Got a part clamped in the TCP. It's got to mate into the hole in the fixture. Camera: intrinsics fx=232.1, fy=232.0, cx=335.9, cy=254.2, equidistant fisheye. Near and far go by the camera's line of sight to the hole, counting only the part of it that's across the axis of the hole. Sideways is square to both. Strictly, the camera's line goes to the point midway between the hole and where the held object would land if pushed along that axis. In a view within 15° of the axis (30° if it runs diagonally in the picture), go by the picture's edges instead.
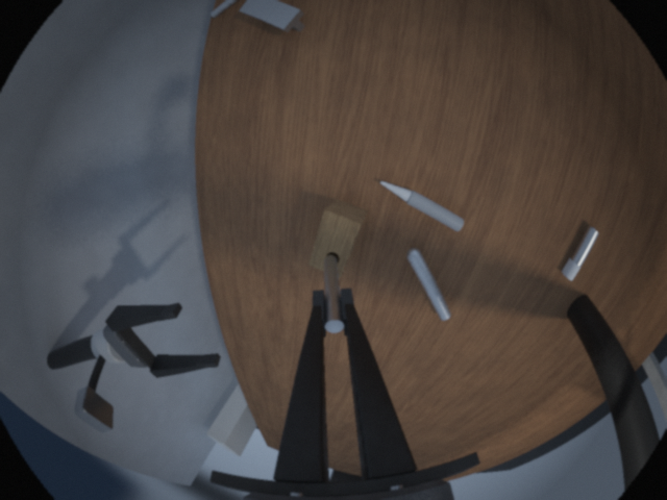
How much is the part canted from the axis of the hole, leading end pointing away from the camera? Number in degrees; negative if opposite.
9
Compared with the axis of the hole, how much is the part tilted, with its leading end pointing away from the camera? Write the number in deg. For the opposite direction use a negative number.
9
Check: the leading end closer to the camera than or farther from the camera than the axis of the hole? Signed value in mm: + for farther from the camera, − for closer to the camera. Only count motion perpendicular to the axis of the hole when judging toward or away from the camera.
1.3
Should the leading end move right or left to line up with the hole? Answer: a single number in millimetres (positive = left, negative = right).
-0.7
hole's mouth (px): (332, 258)
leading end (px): (330, 260)
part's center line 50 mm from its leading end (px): (332, 294)
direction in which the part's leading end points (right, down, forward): [-0.05, -0.47, 0.88]
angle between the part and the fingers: 0 deg
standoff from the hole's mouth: 3.8 mm
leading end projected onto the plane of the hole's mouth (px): (331, 258)
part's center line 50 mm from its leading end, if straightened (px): (310, 293)
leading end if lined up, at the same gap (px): (331, 260)
